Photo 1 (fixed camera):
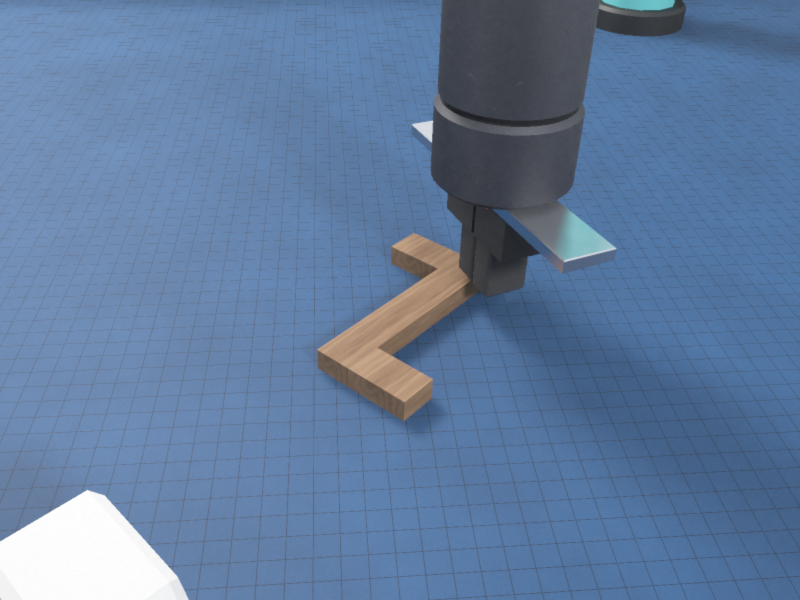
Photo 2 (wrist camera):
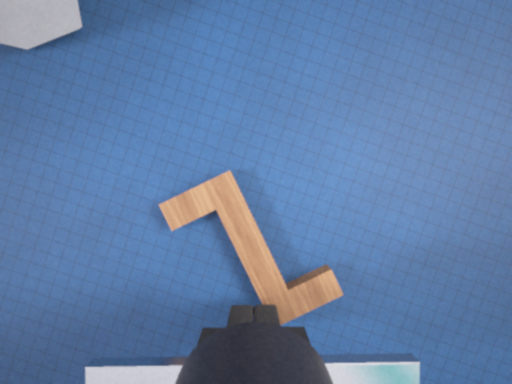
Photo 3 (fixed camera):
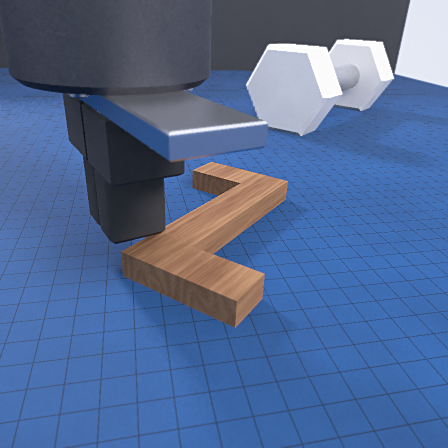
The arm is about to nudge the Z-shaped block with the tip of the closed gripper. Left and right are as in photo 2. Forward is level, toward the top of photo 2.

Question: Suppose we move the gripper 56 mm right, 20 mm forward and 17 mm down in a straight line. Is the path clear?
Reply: No
